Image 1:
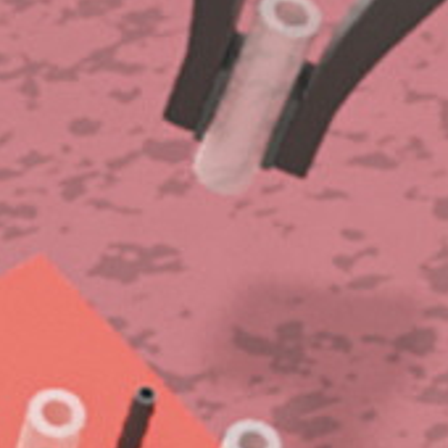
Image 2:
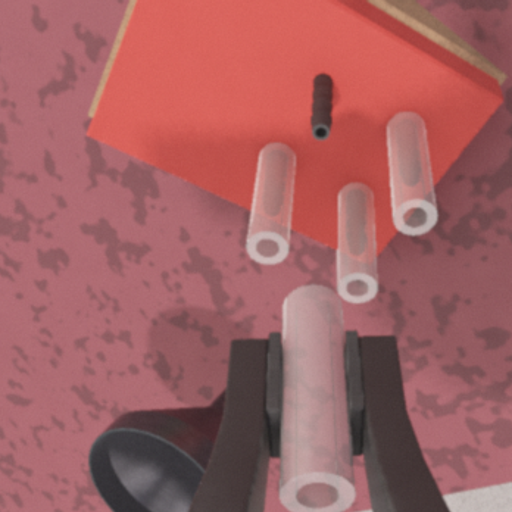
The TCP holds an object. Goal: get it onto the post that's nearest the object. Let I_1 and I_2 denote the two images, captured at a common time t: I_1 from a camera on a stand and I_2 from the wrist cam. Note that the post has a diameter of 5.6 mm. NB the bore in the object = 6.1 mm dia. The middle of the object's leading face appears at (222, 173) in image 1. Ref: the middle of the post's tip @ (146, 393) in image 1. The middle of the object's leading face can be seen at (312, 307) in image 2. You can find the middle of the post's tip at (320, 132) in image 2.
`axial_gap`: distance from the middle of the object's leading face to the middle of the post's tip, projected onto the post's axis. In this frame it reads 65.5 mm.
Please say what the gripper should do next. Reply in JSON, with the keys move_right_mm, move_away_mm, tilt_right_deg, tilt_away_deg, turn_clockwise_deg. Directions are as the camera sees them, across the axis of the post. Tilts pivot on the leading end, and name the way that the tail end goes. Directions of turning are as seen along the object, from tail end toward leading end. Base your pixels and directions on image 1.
{"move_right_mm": -0.2, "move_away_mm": -3.9, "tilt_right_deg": -3, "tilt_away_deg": -4, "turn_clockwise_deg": 0}
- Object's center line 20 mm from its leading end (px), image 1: (254, 97)
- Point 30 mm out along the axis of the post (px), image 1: (176, 305)
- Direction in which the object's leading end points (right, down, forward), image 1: [-0.29, 0.59, 0.75]
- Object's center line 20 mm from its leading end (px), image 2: (314, 387)
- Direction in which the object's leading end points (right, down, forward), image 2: [-0.02, -0.69, 0.73]
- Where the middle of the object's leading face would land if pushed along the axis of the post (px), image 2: (320, 117)
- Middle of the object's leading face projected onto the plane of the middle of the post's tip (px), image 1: (152, 378)
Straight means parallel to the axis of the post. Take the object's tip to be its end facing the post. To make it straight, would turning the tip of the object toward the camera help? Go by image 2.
Yes
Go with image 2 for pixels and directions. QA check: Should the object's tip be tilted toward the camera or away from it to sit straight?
The tip should be tilted 4° toward the camera.
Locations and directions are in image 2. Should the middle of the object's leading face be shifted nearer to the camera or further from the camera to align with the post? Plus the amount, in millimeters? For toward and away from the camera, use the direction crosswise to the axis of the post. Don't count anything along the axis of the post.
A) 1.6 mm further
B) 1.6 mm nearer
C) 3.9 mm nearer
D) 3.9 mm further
D
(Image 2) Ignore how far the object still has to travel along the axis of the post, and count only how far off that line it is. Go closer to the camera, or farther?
Farther.
